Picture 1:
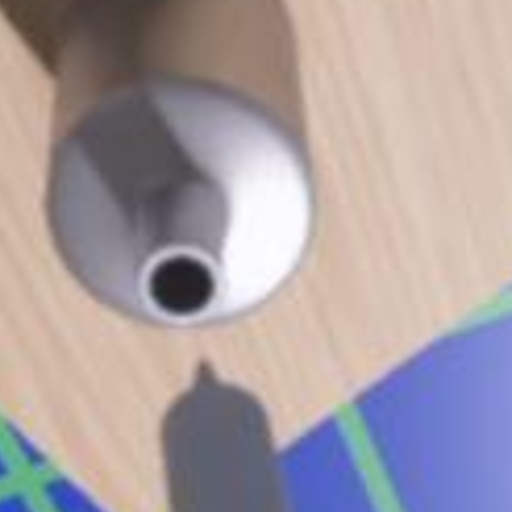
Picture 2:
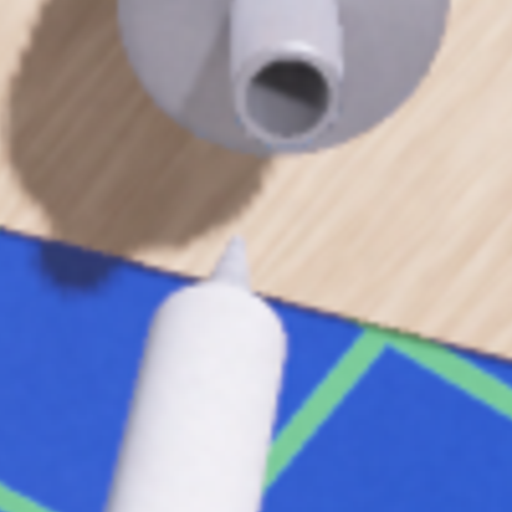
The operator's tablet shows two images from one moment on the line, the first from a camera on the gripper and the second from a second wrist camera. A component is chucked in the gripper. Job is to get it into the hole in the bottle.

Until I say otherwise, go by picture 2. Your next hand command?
Tilt the component's rear end 6° right, pivoting on its tip. Move the component 4.9 mm right. Then push it straight in.
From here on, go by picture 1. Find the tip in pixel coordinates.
(203, 363)
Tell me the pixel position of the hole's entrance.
(181, 286)
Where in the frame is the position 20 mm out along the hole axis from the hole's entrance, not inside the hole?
(183, 374)
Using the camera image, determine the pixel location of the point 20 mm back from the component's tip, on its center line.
(218, 449)
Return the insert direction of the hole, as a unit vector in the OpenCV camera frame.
[-0.06, -0.65, 0.76]
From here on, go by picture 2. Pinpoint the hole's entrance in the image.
(287, 98)
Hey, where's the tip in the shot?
(237, 242)
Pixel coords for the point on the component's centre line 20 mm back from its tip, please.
(211, 367)
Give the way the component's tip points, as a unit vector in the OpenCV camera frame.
[0.13, -0.68, 0.72]
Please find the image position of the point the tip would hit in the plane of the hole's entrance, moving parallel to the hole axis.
(235, 104)
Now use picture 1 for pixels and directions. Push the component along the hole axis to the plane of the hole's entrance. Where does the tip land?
(200, 251)
